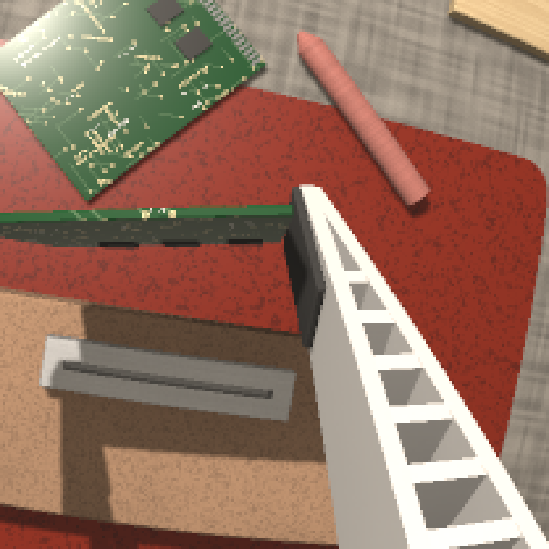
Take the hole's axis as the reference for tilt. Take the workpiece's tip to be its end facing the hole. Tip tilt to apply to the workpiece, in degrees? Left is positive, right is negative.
+11°
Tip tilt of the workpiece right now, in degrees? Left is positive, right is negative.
-11°
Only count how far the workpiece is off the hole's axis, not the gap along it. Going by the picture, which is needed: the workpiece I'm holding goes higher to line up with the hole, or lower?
lower
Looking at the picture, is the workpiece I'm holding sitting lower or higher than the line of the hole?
higher
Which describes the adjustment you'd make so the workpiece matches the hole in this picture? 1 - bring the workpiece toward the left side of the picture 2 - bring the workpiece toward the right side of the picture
2
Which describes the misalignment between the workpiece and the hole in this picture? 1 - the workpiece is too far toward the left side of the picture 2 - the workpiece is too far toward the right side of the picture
1
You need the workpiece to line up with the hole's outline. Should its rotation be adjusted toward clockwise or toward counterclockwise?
It should be adjusted toward clockwise.
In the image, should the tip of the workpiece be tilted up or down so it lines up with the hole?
up
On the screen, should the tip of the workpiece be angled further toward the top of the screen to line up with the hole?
Yes
